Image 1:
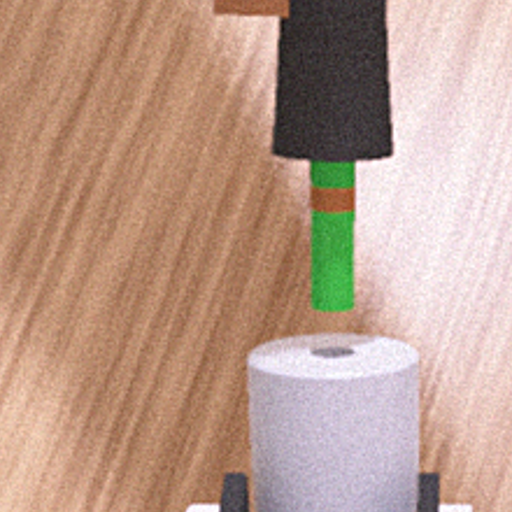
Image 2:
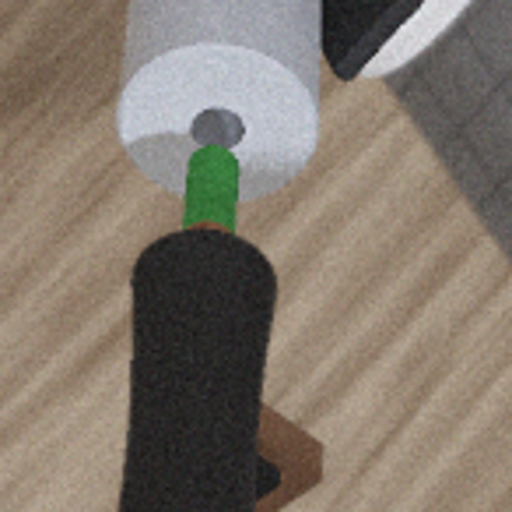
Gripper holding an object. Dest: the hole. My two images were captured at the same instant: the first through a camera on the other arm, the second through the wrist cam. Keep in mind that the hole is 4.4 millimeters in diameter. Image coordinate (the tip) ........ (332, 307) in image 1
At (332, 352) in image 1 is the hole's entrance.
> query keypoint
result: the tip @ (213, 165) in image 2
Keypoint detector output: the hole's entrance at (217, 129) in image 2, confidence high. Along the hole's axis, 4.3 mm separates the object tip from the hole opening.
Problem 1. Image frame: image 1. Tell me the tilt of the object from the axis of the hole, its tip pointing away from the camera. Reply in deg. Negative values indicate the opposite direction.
1
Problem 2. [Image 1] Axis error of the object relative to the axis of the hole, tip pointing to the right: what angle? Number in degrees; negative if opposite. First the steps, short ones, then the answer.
Tip at (332, 307)
20 mm back along its center line: (333, 87)
If it were straight, that would be at (327, 87)
The difference has a component of 5.5 px to the right
At about 11.17 px/mm, that's 5.5 / 11.17 = 0.5 mm
Its rear end leans asin(0.5 / 20) = 1° that way, so its tip points to the left
=> -1
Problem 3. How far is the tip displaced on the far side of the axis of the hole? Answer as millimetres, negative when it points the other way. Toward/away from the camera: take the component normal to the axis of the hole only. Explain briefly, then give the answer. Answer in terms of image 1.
Image 1: tip at (332, 307), hole at (332, 352)
Image 2: tip at (213, 165), hole at (217, 129)
Let g be the gap along the axis, d the offset away from image 1's camera, and s the offset to the right in image 1
s ≈ 0.1 mm
In image 1 it looks 4.2 mm out along the axis: 0.97 g + 0.24 d = 4.2
In image 2 it looks -0.1 mm across the axis (right is positive): -0.59 d - 0.81 s = -0.1
Solving: g = 4.3 mm, d = 0.0 mm
=> 0.0
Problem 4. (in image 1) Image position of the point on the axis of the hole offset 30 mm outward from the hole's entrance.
(324, 20)
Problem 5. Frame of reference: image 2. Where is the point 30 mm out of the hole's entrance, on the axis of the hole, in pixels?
(200, 399)
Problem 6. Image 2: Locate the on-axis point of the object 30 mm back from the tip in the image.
(192, 434)
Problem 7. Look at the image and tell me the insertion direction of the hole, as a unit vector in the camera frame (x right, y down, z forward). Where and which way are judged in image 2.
[0.02, -0.79, 0.61]
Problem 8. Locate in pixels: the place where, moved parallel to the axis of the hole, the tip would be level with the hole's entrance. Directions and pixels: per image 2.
(216, 129)
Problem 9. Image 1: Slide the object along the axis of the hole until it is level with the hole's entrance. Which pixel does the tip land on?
(333, 352)
